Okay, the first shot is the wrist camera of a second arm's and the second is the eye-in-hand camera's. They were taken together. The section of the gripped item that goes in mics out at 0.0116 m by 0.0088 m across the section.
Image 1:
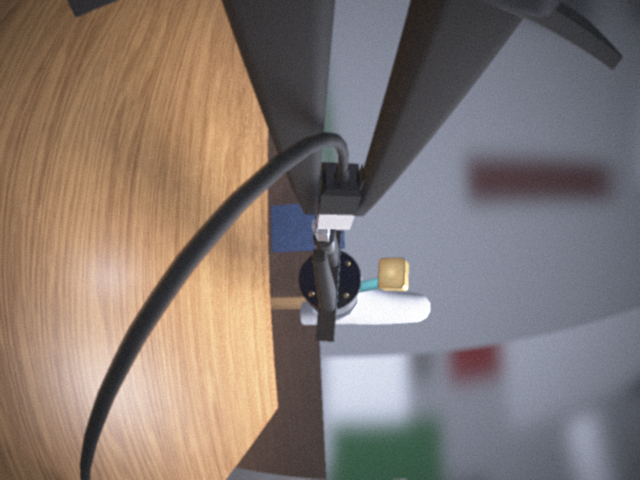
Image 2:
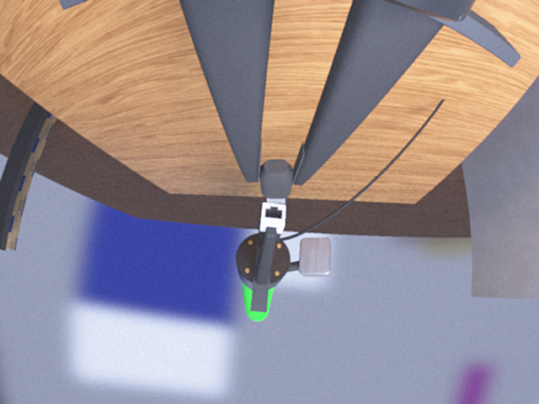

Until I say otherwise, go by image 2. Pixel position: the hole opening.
(273, 213)

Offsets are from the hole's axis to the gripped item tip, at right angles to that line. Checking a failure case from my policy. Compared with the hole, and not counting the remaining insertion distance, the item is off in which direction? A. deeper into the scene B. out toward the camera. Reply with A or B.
A

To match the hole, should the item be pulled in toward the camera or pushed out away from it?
Pulled in

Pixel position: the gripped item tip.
(276, 199)

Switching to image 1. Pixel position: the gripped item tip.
(322, 223)

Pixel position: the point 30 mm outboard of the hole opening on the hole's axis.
(329, 235)

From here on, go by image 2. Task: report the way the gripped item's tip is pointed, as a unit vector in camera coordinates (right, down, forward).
[0.03, 0.38, 0.92]

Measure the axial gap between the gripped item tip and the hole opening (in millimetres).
11.9 mm

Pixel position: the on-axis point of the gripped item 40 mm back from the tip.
(276, 169)

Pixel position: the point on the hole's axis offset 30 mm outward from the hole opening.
(278, 192)

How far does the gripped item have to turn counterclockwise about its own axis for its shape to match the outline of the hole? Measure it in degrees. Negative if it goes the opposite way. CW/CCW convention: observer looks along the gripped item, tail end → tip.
-4

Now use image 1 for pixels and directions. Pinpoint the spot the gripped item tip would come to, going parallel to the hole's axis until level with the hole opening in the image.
(323, 214)

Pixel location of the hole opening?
(333, 214)

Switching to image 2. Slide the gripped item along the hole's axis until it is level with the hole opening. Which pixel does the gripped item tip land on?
(274, 207)

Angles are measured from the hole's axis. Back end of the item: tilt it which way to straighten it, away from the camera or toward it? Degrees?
Away from the camera, 7°

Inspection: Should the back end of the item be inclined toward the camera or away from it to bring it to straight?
The back end should be inclined 7° away from the camera.

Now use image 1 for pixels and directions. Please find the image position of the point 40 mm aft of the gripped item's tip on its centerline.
(326, 242)

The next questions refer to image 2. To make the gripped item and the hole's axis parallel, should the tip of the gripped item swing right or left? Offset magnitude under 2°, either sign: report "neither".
Left

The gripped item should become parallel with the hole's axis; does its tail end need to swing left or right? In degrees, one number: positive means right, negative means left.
+5
